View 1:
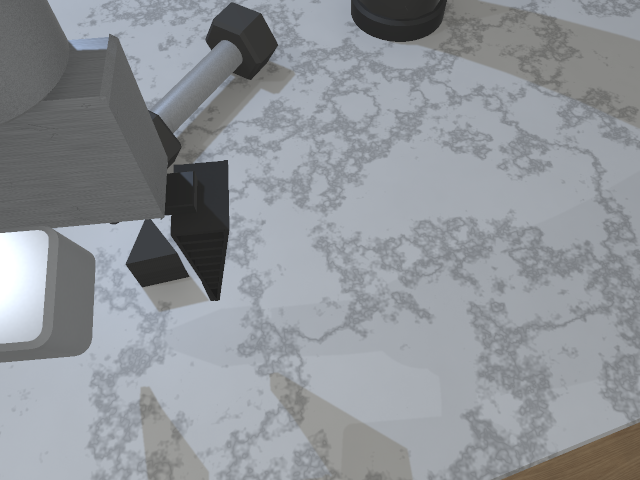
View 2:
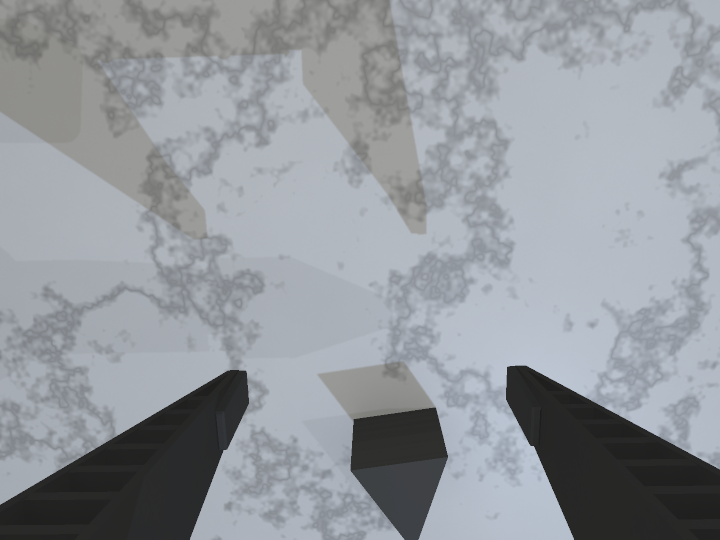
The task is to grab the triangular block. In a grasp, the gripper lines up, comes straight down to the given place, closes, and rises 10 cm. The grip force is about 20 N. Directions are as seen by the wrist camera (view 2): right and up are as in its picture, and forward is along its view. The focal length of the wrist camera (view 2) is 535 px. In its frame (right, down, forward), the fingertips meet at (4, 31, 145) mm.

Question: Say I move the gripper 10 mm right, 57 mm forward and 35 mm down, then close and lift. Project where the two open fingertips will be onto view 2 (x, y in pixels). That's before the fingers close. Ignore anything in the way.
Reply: (305, 445) and (490, 442)

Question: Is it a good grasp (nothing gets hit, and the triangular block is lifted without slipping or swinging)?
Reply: Yes.

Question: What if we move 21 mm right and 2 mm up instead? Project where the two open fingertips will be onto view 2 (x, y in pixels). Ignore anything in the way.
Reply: (326, 380) and (585, 376)

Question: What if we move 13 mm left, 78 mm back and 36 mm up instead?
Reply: (15, 237) and (573, 225)

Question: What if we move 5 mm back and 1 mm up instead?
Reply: (244, 385) and (511, 381)
